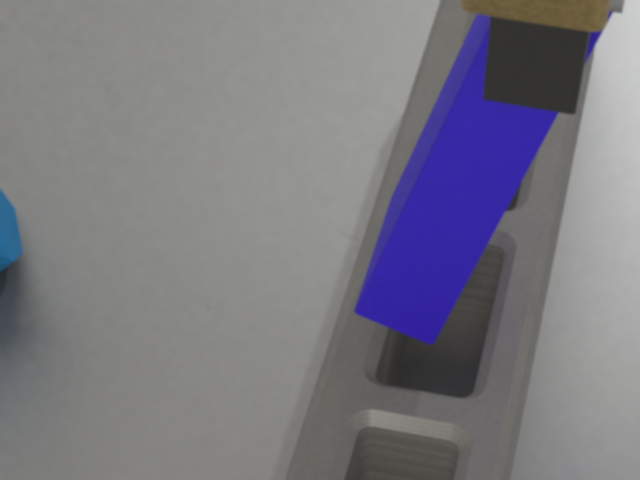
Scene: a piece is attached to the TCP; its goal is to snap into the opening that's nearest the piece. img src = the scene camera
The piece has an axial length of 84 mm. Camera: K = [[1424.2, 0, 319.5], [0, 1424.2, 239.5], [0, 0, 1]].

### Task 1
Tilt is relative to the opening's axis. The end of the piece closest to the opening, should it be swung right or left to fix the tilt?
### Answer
It should be swung right.
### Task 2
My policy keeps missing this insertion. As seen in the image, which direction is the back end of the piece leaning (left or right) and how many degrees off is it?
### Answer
Right, 20 degrees
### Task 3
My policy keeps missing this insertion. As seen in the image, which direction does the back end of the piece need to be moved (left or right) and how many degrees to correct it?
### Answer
Left, 20 degrees
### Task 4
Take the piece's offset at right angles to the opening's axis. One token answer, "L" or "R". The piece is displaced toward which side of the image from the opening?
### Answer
L
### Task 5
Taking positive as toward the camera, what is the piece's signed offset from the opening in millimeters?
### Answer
-1.2 mm
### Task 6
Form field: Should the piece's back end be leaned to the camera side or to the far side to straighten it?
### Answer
The back end should be leaned 5° to the camera side.
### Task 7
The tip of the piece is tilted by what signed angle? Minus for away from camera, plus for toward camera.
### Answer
+5°
